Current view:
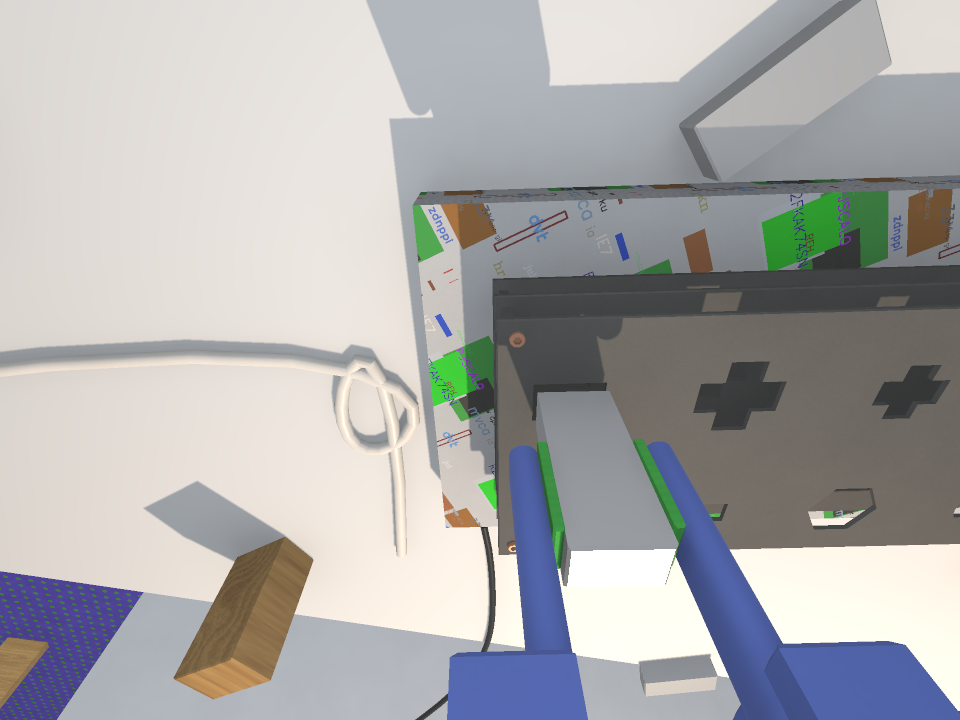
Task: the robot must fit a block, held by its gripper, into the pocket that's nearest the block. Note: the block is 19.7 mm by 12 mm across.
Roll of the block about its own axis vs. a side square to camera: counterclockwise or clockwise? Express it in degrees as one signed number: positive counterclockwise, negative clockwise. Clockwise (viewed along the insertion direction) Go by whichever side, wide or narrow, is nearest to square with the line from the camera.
-18
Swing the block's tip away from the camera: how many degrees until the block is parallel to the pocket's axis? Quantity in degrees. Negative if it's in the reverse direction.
0
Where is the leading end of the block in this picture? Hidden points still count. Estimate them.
[571, 407]
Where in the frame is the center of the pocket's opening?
[568, 402]
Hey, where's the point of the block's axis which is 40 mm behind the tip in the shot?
[606, 526]
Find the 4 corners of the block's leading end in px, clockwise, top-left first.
[539, 392], [606, 391], [601, 421], [537, 423]
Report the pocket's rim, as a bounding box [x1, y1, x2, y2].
[532, 382, 607, 420]
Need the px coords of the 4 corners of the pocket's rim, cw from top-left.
[533, 384], [607, 382], [601, 418], [532, 420]
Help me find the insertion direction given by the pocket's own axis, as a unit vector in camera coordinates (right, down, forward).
[-0.01, -0.51, 0.86]
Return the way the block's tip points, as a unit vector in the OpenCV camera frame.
[0.00, -0.51, 0.86]
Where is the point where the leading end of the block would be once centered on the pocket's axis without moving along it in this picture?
[570, 407]
